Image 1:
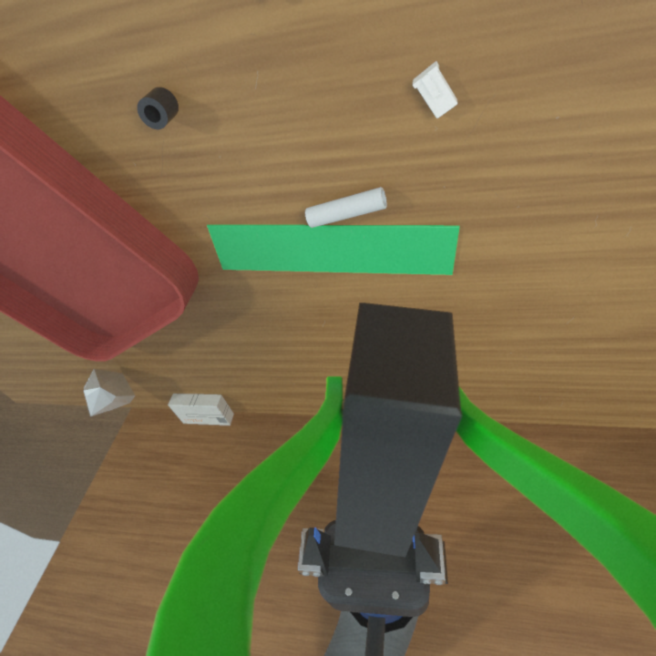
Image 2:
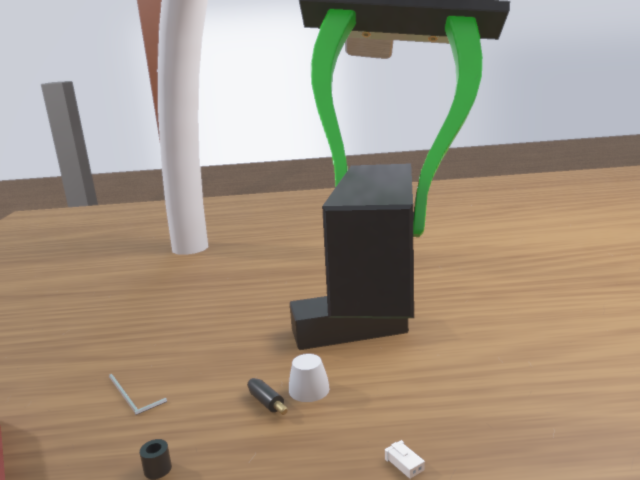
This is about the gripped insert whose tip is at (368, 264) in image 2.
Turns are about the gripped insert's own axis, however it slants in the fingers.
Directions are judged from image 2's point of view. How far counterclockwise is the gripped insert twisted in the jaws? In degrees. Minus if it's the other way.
7
